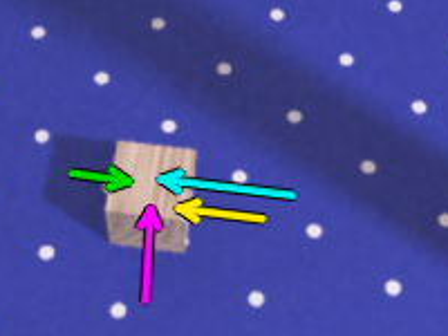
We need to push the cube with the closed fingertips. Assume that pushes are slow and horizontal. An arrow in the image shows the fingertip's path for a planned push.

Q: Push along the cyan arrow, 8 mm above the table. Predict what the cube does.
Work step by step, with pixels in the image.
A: The push goes from (292, 195) to (161, 179).
In the image, it goes mostly left.
The center of mass is at (152, 197). Projected to the push's height, it's at (152, 207).
The push's line passes above the center of mass.
Pushing left, above the center of mass, turns it counterclockwise.
Answer: It slides, and turns counterclockwise by about 45° (seen from above).
